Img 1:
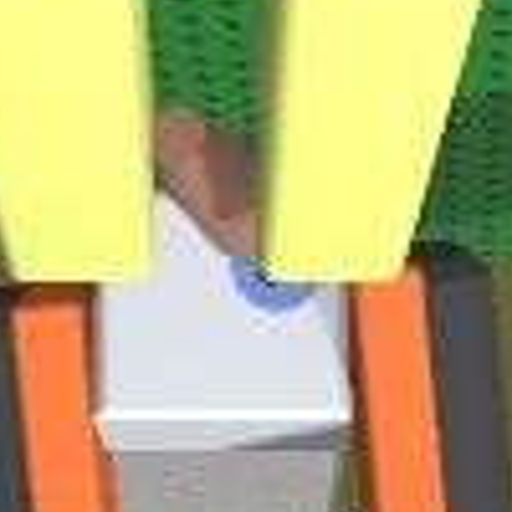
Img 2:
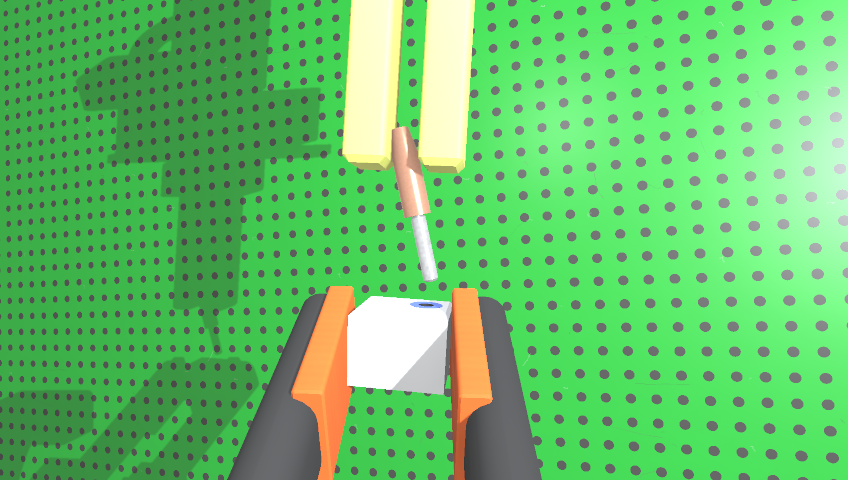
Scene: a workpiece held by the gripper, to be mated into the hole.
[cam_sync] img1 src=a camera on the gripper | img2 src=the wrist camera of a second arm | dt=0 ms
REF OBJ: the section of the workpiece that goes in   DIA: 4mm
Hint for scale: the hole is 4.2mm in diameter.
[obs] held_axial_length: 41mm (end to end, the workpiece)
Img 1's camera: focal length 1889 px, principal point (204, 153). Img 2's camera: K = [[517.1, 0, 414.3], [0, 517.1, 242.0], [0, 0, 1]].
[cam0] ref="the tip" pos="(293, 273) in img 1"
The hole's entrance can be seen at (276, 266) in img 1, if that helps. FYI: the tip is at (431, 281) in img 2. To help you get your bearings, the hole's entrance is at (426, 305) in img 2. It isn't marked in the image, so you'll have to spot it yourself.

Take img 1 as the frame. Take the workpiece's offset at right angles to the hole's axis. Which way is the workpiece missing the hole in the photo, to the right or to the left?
It's missing it to the right.
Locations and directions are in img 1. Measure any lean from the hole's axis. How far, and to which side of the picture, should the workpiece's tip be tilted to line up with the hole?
15° to the left
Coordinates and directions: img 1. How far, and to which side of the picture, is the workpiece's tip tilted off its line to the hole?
15° to the right
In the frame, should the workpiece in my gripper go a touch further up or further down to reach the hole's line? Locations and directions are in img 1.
up
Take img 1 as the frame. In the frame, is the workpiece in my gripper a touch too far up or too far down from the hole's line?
down
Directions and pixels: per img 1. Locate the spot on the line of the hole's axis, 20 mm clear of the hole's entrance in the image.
(285, 210)
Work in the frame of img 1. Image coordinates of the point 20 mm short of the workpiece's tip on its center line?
(243, 215)
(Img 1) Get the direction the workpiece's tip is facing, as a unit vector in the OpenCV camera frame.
[0.26, 0.31, 0.92]
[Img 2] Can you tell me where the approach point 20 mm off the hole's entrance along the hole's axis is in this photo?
(430, 232)
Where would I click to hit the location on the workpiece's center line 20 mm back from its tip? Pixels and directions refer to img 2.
(416, 208)
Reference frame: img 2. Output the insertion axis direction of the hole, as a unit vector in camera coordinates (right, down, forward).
[-0.05, 1.00, 0.08]
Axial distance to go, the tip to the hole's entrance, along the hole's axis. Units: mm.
7.2 mm
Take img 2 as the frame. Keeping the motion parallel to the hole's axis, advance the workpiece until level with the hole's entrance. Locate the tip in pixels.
(429, 307)
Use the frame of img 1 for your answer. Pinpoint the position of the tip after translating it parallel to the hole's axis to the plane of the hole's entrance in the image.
(290, 291)
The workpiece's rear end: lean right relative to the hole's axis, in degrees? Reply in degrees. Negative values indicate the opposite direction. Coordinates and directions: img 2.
-15
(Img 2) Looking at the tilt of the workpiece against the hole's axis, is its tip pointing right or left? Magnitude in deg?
Right, 15 degrees
